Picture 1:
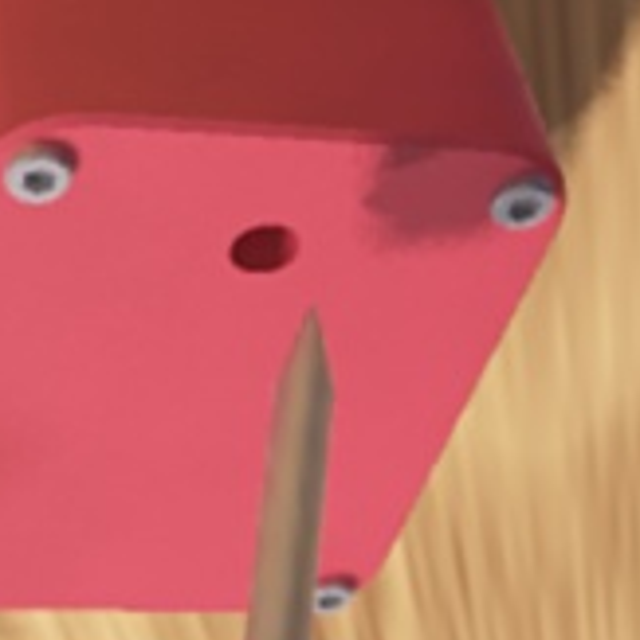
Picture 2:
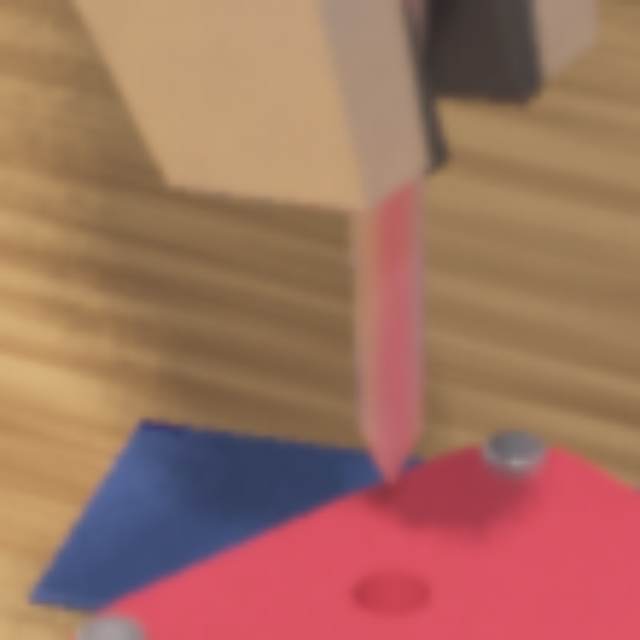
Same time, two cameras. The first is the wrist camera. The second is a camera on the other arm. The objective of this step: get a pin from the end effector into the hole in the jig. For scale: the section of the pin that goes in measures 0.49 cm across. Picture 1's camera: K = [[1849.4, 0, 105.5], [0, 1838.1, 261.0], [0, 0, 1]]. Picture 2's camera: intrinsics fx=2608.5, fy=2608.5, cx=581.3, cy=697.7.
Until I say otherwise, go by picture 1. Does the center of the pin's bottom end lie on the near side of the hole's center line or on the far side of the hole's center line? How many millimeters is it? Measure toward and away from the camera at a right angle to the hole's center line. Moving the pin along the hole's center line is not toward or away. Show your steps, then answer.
Picture 1: tip at (313, 307), hole at (264, 249)
Picture 2: tip at (390, 479), hole at (392, 593)
Let g be the gap along the axis, d the offset away from picture 1's camera, and s the offset to the right in picture 1
s ≈ 2.7 mm
In picture 1 it looks 5.4 mm out along the axis: 0.74 g + 0.67 d - 0.01 s = 5.4
In picture 2 it looks 8.7 mm out along the axis: 0.81 g - 0.26 d + 0.52 s = 8.7
Solving: g = 8.6 mm, d = -1.4 mm
Answer: 1.4 mm to the near side
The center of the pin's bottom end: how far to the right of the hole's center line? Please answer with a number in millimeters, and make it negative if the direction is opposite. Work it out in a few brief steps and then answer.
Tip at (313, 307), hole at (264, 249)
Gap along the axis ≈ 8.6 mm
Pushed straight in, it lands at (294, 231)
Its miss has a component of 32.6 px right
Scale that way ≈ 12.0 px/mm
Offset = 32.6 / 12.0 = 2.7 mm
Answer: +2.7
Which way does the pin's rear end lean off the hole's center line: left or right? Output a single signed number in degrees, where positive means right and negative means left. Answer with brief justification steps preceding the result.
Tip at (313, 307)
20 mm back along its center line: (288, 536)
If it were straight, that would be at (363, 510)
The difference has a component of 79.6 px left
At about 13.58 px/mm, that's 79.6 / 13.58 = 5.9 mm
Its rear end leans asin(5.9 / 20) = 17° that way, so its tip points right
Answer: -17
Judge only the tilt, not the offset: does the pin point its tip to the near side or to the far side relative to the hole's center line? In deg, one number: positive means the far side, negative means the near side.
-9
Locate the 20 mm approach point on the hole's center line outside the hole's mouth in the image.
(308, 437)
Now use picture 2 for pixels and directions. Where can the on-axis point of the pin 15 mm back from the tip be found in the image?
(389, 351)
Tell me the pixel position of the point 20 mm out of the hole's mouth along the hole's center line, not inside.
(390, 370)
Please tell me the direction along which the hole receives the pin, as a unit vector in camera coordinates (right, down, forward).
[-0.04, 0.79, 0.61]
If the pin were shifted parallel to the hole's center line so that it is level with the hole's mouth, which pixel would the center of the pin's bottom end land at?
(391, 571)
